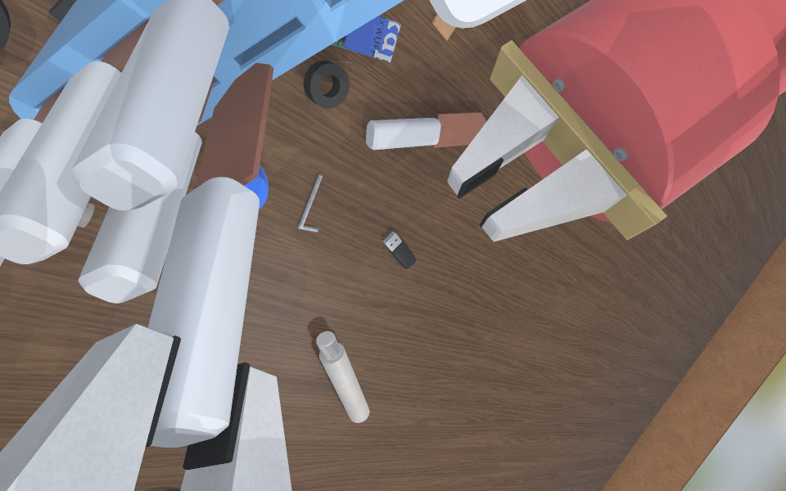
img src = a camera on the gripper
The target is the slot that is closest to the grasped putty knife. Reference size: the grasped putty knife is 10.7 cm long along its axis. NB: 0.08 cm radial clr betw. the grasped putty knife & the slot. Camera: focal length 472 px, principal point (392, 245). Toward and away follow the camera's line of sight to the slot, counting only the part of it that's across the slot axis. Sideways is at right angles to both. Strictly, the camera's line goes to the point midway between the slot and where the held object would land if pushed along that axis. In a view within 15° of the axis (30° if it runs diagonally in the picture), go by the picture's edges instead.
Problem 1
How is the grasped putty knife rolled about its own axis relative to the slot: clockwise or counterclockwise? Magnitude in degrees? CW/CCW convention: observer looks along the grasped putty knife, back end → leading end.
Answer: Counterclockwise, 4 degrees
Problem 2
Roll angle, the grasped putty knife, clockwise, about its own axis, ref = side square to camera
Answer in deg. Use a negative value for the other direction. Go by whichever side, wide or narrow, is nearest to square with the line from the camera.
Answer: 31
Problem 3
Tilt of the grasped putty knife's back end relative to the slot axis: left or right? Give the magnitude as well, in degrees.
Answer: Right, 2 degrees
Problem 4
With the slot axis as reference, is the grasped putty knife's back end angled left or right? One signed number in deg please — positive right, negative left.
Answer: 2
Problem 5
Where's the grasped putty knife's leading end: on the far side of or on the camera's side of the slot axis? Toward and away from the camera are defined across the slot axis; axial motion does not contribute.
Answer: Far side
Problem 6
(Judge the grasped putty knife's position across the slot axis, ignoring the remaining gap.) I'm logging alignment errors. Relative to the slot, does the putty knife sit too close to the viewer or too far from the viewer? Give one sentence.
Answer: It sits too far from the viewer.
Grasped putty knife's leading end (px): (246, 72)
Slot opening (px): (266, 44)
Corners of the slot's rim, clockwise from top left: (232, 60), (295, 18), (302, 27), (240, 67)
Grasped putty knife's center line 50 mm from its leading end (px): (221, 196)
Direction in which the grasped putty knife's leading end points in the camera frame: [-0.05, -0.82, 0.56]
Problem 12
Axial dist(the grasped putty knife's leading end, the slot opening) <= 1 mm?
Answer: No
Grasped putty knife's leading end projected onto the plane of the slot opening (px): (251, 54)
